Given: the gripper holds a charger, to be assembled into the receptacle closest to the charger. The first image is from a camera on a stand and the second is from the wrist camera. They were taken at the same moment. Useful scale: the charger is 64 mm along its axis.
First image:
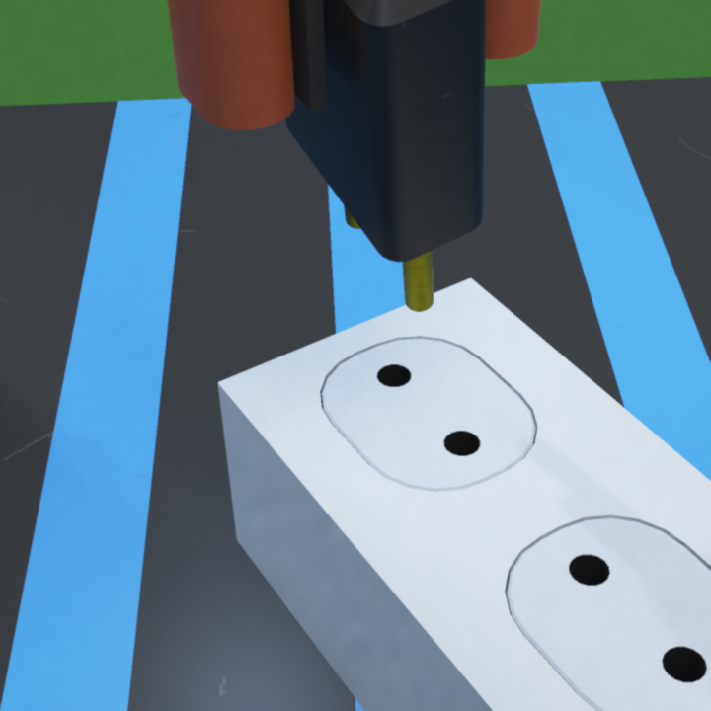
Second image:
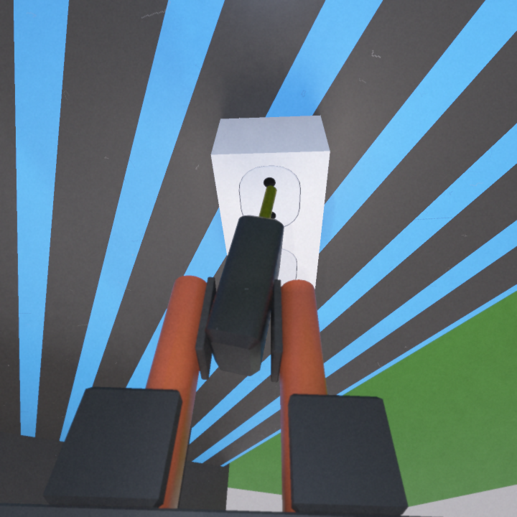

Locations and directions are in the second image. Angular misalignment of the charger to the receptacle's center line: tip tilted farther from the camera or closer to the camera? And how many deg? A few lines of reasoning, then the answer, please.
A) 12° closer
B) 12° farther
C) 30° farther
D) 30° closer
If it were straight, the charger would be seen about 36° from end-on
It's seen about 48° from end-on
Its tail end leans 48 - 36 = 12° farther from the camera, so its tip points closer to the camera
Final answer: A
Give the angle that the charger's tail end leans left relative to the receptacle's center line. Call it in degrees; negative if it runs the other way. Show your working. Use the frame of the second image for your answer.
Tip at [270, 205]
50 mm back along its center line: [243, 317]
If it were straight, that would be at [270, 303]
The difference has a component of 27.9 px left
At about 3.18 px/mm, that's 27.9 / 3.18 = 8.8 mm
Its tail end leans asin(8.8 / 50) = 10° that way, so its tip points right
Final answer: +10
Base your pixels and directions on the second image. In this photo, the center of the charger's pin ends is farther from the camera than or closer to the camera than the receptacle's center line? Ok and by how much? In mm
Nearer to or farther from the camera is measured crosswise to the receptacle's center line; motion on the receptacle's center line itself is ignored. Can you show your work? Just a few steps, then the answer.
The second image: tip at [270, 205], receptacle at [270, 199]
The first image: tip at [388, 260], receptacle at [427, 408]
Let g be the gap along the axis, d the offset away from the second image's camera, and s the offset to the right in the second image
s ≈ 0.3 mm
In the second image it looks 2.4 mm out along the axis: 0.57 g + 0.82 d = 2.4
In the first image it looks 22.8 mm out along the axis: 0.74 g - 0.56 d + 0.38 s = 22.8
Solving: g = 21.5 mm, d = -12.0 mm
Final answer: closer, 12.0 mm
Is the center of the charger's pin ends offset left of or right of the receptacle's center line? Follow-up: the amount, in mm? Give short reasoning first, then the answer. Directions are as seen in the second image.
Tip at [270, 205], receptacle at [270, 199]
Gap along the axis ≈ 21.6 mm
Pushed straight in, it lands at [270, 177]
Its miss has a component of 0.7 px right
Scale that way ≈ 2.14 px/mm
Offset = 0.7 / 2.14 = 0.3 mm
Final answer: right, 0.3 mm
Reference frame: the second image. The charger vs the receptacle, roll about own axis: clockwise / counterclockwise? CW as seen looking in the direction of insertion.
clockwise
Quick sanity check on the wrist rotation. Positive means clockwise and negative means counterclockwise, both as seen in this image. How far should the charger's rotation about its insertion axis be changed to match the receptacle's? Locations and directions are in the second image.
-4°
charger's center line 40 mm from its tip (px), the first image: [372, 66]
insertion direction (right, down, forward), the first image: [0.02, 0.76, 0.65]
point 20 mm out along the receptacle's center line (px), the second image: [269, 226]
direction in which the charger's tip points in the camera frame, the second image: [0.19, -0.82, 0.54]
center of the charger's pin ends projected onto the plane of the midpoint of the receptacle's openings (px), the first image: [389, 366]
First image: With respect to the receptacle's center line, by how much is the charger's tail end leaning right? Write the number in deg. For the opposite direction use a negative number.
-2
